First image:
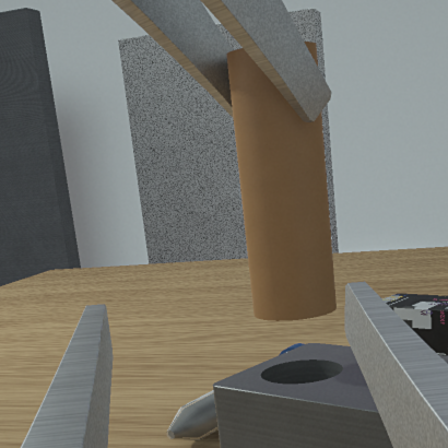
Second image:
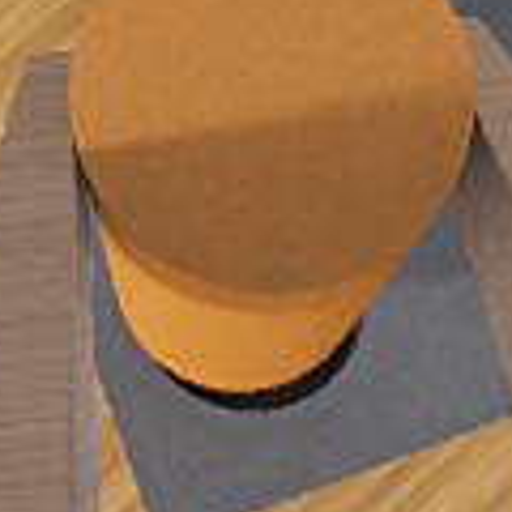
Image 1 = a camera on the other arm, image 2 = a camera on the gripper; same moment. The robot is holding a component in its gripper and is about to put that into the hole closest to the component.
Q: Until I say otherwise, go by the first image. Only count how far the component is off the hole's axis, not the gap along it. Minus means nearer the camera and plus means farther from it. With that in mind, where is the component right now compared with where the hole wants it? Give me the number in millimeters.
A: +2.4 mm
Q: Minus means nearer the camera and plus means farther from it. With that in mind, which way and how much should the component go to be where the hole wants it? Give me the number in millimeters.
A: -2.4 mm
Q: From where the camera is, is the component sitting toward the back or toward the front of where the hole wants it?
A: back
